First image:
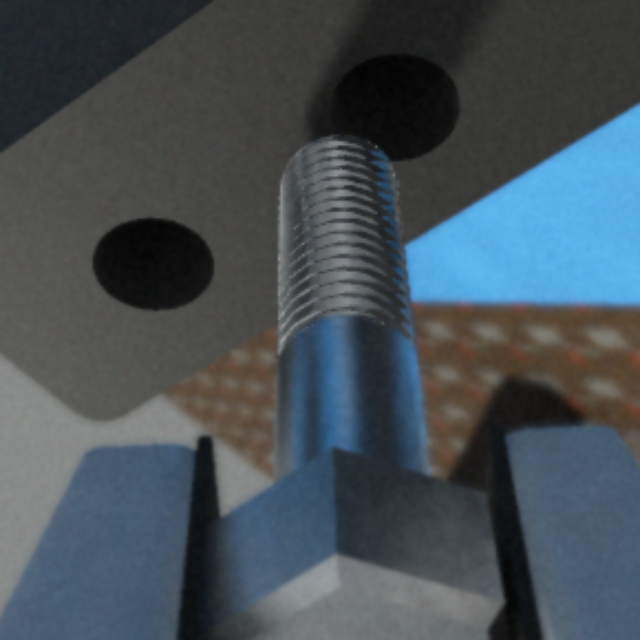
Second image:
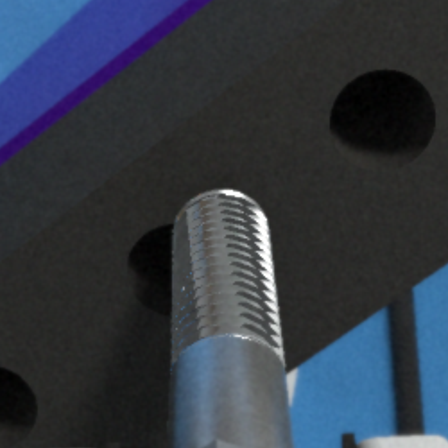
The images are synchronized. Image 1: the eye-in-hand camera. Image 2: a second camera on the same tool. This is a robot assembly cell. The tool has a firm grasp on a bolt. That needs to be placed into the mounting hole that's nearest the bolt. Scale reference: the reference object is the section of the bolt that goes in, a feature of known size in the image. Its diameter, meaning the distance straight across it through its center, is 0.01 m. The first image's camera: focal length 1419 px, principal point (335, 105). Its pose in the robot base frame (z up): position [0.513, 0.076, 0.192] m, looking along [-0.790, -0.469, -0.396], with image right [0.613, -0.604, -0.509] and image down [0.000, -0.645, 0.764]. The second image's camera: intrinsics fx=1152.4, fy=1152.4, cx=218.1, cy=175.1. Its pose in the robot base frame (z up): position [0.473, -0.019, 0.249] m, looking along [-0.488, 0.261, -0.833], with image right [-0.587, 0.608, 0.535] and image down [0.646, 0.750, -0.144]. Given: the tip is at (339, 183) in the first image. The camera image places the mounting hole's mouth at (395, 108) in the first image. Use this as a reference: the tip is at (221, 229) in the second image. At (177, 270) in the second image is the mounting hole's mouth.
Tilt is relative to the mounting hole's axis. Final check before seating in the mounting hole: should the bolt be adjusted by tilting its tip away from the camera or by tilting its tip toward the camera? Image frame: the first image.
It should be adjusted by tilting its tip 7° toward the camera.
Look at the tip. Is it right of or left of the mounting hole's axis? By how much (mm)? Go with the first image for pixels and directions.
left, 5 mm
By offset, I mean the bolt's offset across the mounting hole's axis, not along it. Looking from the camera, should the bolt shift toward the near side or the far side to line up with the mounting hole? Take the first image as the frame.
Near side
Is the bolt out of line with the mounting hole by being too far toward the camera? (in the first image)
No
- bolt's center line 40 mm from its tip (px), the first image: (353, 524)
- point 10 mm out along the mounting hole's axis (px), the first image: (403, 181)
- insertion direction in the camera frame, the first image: [-0.03, -0.56, 0.83]
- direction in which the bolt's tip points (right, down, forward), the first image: [-0.02, -0.45, 0.89]
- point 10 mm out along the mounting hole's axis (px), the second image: (174, 312)
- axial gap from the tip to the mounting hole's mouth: 2 mm
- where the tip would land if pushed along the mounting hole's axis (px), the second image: (221, 220)
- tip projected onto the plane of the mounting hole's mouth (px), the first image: (338, 165)
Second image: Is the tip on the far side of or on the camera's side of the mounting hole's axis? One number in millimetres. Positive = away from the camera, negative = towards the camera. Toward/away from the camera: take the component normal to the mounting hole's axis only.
-6
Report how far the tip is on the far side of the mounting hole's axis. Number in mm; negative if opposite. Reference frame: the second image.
-6
